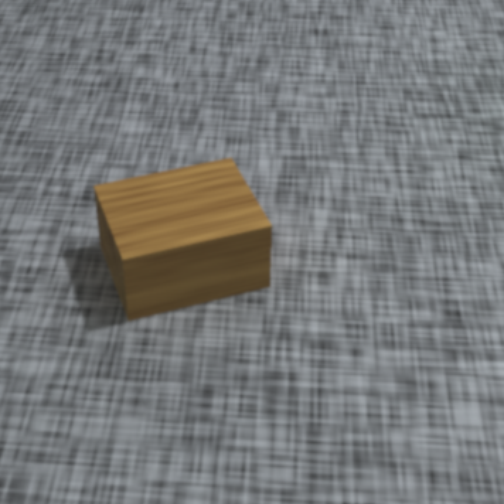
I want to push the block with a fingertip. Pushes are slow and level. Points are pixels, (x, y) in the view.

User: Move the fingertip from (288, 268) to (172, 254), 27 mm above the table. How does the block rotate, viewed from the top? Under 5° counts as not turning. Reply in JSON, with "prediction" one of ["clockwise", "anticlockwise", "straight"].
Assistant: {"prediction": "clockwise"}
